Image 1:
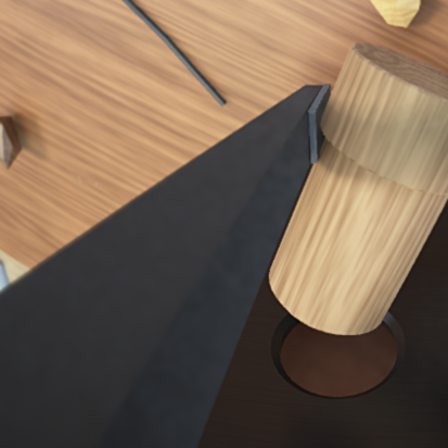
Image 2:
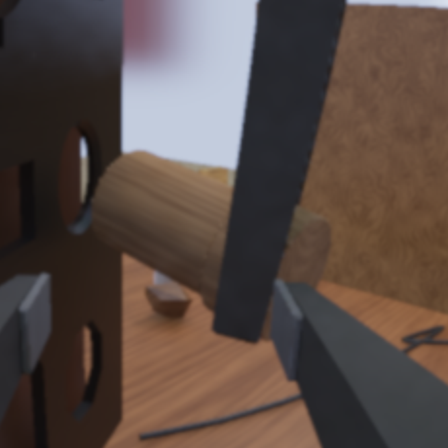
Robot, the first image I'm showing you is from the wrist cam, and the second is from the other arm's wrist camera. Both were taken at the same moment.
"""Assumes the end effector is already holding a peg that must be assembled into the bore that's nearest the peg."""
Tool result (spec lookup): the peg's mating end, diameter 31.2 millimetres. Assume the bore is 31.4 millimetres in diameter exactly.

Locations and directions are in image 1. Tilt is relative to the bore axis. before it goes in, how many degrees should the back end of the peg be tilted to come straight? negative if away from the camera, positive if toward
+8°

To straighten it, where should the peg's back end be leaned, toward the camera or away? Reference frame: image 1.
It should be leaned toward the camera.

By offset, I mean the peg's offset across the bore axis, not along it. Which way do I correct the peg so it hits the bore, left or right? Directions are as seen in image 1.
right

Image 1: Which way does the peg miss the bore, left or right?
left

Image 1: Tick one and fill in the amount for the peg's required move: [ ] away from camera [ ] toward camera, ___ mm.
Toward camera, 6.2 mm

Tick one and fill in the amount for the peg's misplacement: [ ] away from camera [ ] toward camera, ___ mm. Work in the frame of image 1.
Away from camera, 6.2 mm

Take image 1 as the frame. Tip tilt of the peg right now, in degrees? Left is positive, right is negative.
+25°

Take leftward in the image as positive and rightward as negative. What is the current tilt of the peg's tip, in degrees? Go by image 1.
25°
